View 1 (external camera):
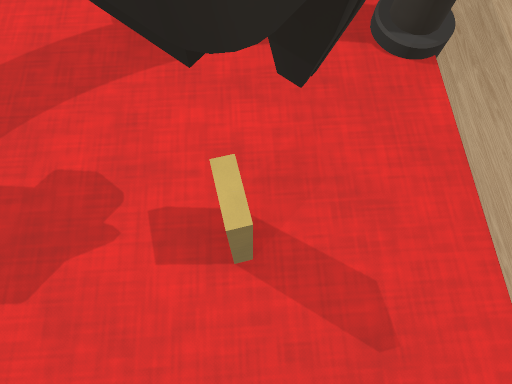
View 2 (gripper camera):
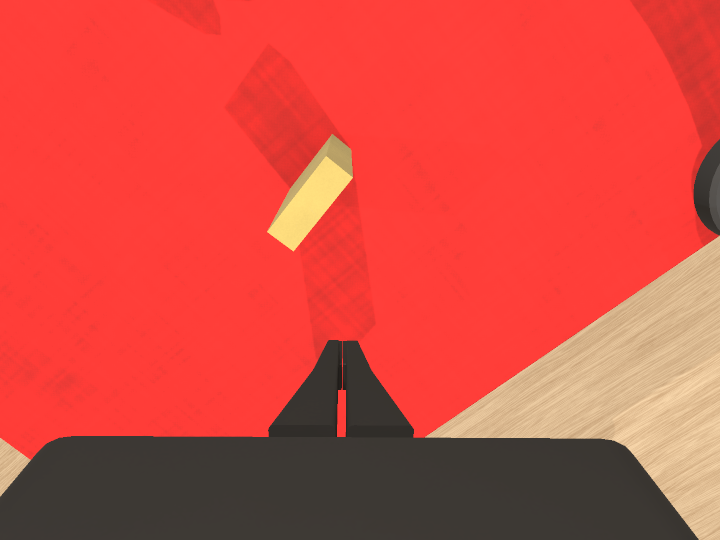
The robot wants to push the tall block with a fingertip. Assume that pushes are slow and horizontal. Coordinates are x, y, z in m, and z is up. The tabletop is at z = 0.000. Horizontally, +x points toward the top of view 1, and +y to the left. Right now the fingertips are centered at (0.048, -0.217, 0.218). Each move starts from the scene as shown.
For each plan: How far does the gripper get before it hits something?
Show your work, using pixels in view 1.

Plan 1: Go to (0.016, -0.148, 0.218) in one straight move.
Path of the gripper's tip: (296, 73) to (72, 160)
Height above the table: 0.218 m to 0.218 m
Nothing is in the way.
Answer: All the way

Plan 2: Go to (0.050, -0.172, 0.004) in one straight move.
Path of the gripper's tip: (296, 73) to (219, 232)
Height above the table: 0.218 m to 0.004 m
After 0.111 m, a finger hits the tall block at (244, 193).
Answer: About 0.111 m
